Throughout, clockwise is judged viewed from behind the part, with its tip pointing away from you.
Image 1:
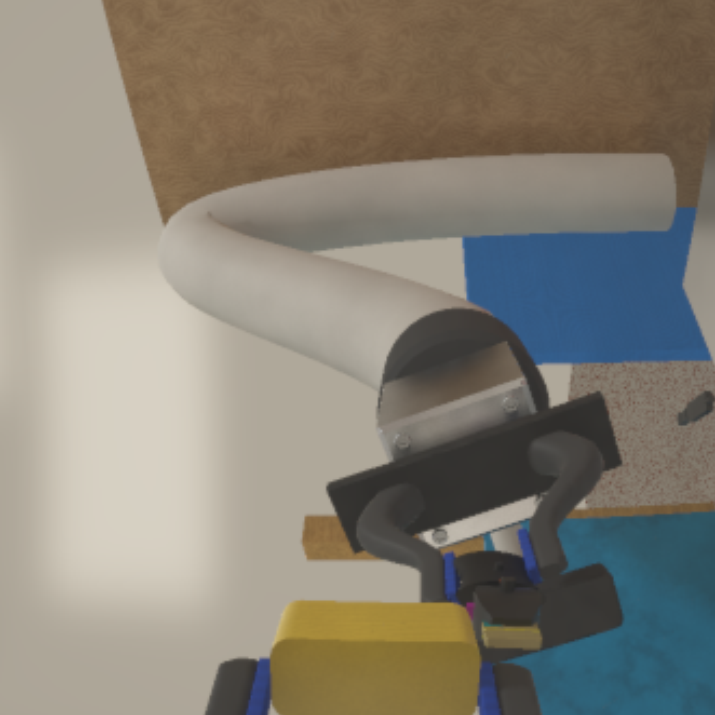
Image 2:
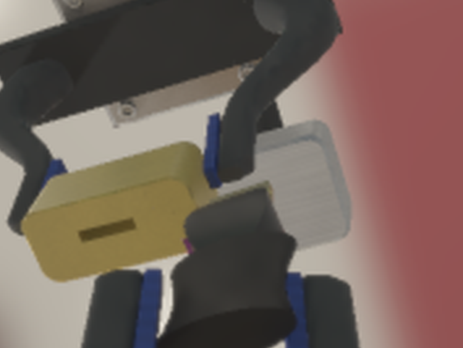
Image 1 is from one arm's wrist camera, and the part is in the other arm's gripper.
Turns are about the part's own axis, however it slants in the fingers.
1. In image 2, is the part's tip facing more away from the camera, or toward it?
Away
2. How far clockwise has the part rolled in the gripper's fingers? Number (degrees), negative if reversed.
-24
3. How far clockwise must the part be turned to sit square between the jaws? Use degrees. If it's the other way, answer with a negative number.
+24
